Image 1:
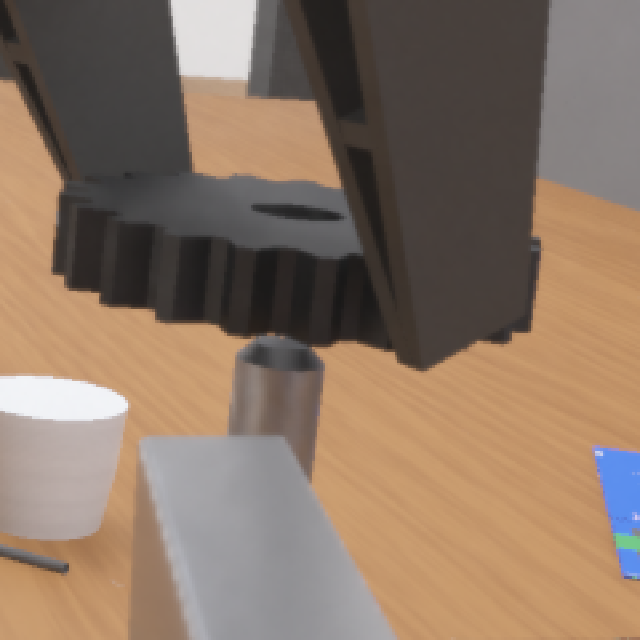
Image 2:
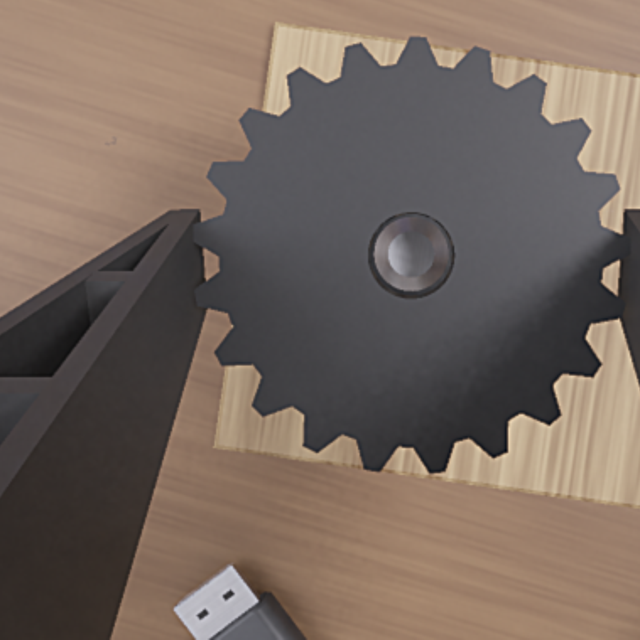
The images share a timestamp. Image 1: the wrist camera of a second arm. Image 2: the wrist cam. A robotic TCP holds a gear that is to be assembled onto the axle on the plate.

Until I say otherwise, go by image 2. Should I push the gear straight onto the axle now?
Yes. It's lined up and straight, so slide it straight on.
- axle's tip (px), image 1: [282, 342]
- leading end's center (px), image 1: [288, 291]
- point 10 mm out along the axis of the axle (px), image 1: [291, 258]
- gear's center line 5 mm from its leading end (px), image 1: [293, 249]
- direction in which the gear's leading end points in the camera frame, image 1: [-0.09, 0.98, 0.16]
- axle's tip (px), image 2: [411, 254]
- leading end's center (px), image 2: [411, 254]
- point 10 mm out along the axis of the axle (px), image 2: [411, 255]
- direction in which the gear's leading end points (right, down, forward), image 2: [0.00, 0.00, 1.00]
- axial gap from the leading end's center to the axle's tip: 6 mm
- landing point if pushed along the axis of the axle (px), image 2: [411, 253]
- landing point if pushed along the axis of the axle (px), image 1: [282, 342]
